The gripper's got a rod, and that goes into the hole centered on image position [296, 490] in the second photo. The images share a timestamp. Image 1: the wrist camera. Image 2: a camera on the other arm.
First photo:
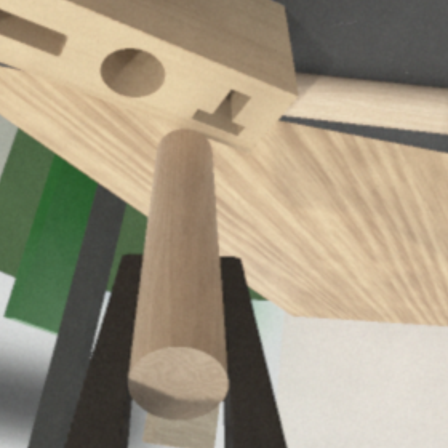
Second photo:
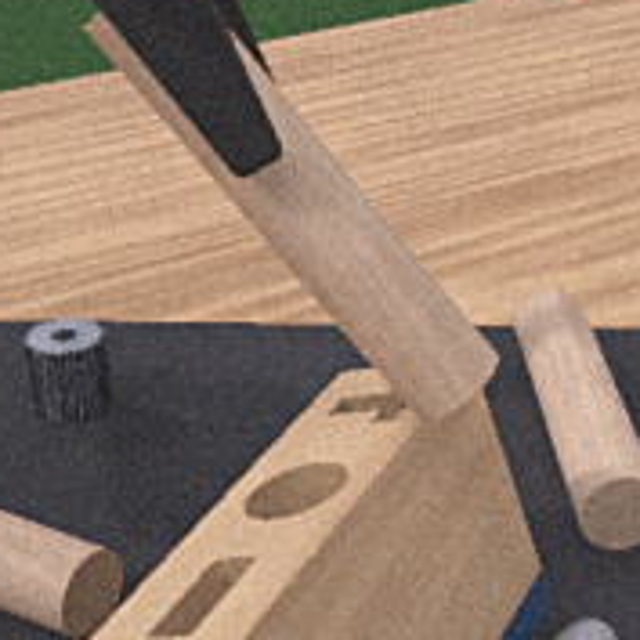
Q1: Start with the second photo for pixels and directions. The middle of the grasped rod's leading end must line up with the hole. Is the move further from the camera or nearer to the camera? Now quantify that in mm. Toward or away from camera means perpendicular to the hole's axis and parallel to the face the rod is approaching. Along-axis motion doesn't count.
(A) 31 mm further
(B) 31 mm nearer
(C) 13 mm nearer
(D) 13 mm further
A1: C

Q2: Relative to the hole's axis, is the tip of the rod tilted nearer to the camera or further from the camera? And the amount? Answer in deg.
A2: Nearer, 3.7 degrees

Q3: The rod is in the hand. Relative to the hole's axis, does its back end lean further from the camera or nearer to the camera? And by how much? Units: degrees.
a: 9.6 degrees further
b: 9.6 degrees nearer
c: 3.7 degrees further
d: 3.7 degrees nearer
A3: c

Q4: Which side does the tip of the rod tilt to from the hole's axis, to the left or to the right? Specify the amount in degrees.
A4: Right, 20.3 degrees

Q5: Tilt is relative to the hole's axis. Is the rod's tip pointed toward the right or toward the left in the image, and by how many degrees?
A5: Toward the right, 20.3°

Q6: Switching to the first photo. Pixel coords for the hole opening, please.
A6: (132, 73)

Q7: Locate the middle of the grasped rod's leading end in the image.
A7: (184, 154)

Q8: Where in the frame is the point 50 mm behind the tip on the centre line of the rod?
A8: (182, 237)

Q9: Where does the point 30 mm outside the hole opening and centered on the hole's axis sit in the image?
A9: (122, 141)

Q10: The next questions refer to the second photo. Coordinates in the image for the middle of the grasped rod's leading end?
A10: (457, 386)

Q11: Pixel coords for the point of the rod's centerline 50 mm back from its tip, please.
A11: (299, 197)

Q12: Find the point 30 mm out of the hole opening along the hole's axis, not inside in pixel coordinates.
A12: (243, 352)

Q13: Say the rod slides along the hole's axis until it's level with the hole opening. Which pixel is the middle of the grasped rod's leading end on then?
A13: (463, 403)

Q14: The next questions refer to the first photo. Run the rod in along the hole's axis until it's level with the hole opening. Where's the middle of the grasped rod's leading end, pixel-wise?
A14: (184, 146)

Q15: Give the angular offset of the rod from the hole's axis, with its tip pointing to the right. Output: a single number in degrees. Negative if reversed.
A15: 0.8
